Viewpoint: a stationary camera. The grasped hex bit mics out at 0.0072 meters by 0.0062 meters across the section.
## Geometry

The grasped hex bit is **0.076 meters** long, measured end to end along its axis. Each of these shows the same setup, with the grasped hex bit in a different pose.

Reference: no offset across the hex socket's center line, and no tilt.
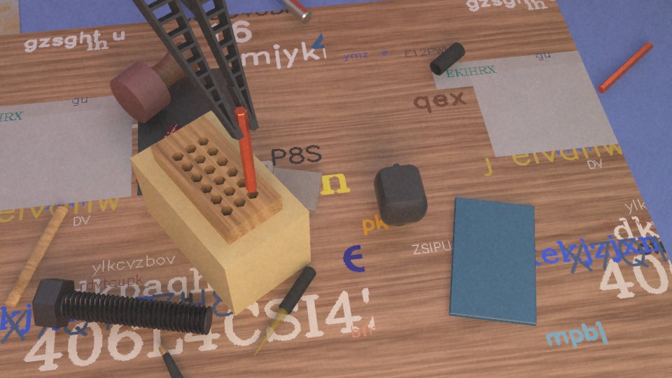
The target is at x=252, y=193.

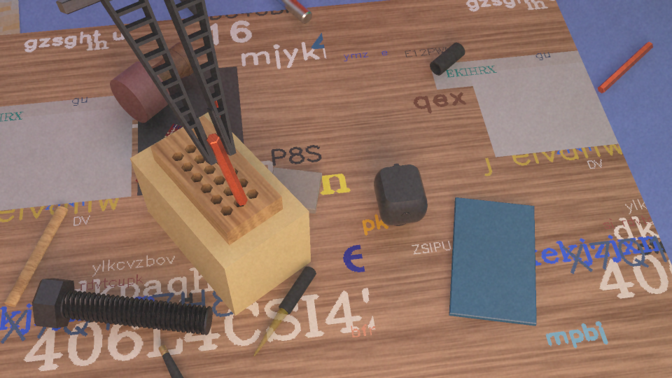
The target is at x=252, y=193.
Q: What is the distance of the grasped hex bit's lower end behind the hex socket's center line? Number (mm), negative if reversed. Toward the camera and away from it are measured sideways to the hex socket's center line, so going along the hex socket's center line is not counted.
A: -5.8

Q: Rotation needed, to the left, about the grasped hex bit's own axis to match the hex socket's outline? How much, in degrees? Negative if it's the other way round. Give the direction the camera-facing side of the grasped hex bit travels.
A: 1.1

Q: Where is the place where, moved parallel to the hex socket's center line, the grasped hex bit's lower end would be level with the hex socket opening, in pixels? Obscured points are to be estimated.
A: x=242, y=203

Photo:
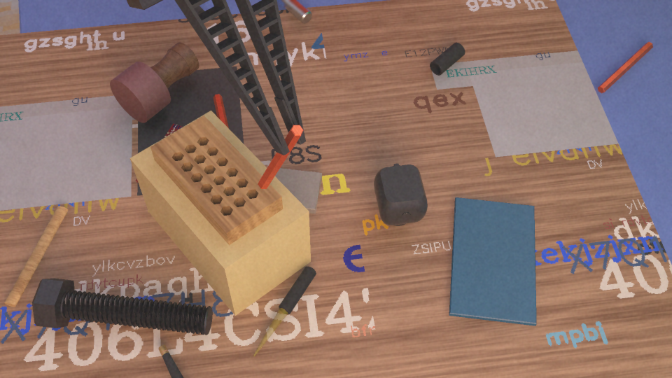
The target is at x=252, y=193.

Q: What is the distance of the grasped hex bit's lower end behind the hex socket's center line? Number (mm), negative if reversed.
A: -7.2

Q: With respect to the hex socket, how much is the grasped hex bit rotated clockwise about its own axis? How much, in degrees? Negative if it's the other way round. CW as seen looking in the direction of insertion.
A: 0.0

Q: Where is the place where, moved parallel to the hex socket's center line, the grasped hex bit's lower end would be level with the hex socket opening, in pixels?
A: x=265, y=201

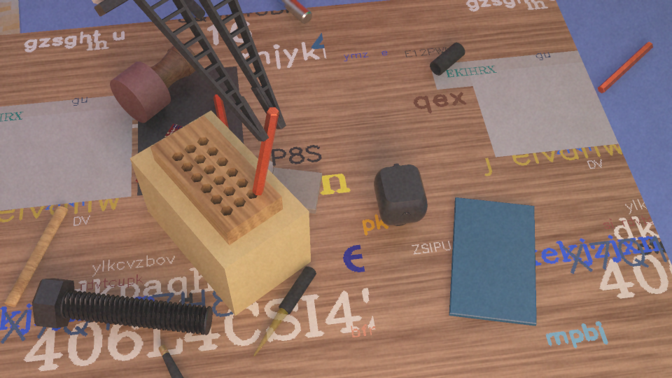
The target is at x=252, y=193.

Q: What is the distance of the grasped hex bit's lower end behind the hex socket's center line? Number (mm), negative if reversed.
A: 0.6

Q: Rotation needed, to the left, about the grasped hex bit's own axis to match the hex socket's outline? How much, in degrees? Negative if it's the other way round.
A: 0.0

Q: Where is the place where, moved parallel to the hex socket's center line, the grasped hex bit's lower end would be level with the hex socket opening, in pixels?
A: x=257, y=192

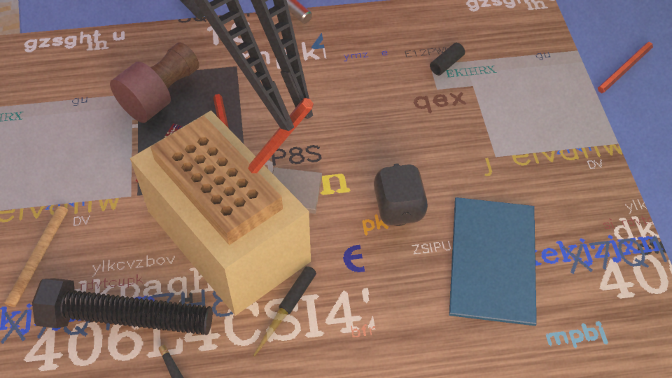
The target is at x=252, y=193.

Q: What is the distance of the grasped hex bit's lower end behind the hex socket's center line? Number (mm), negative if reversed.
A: -3.7

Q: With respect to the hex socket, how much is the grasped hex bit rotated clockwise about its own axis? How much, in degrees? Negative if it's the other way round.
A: -6.3

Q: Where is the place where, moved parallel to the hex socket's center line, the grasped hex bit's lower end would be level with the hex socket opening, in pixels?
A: x=257, y=198

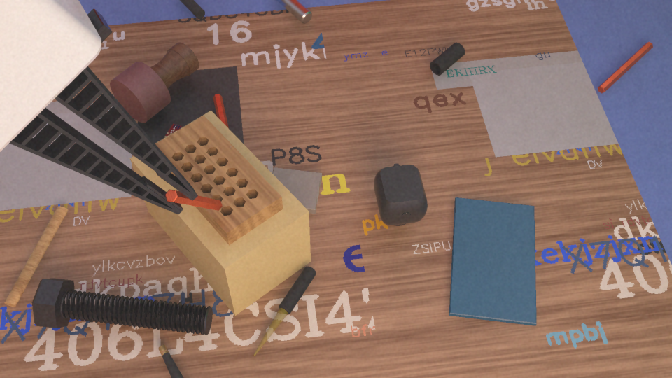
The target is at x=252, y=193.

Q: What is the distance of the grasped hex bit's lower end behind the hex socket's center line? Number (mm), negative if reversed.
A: -9.2

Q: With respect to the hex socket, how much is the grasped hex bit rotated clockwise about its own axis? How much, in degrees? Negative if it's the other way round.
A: 21.6

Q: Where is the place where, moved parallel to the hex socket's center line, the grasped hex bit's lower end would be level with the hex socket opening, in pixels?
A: x=218, y=212

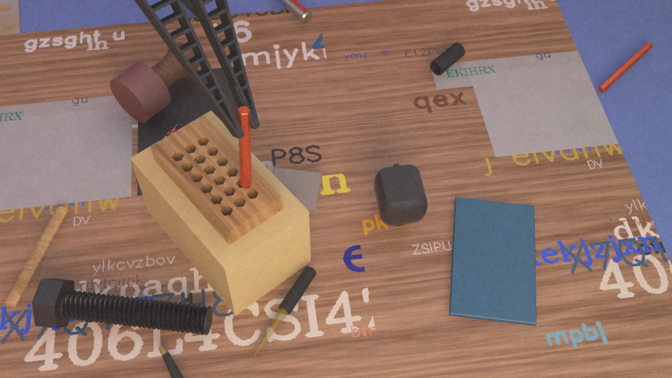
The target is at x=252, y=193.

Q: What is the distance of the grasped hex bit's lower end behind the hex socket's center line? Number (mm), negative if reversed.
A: 6.7

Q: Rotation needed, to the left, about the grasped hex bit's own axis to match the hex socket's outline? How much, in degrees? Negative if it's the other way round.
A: 0.0

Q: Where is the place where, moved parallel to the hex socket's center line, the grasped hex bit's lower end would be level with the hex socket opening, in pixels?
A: x=246, y=186

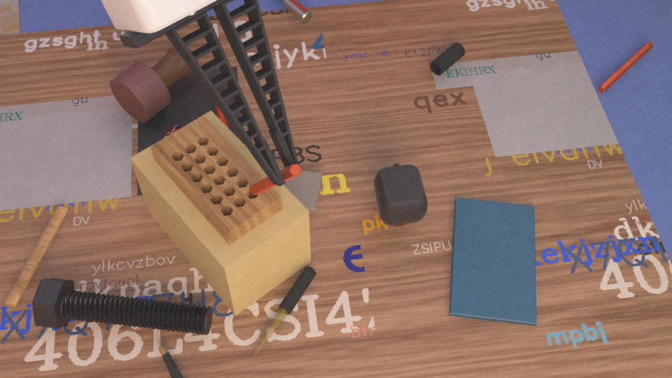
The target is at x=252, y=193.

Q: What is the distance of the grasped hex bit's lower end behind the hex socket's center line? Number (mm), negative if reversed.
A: -3.2

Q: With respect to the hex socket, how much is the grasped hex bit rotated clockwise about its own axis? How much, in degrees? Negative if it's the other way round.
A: -4.3

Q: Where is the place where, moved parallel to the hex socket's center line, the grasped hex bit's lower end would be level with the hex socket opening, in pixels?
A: x=255, y=197
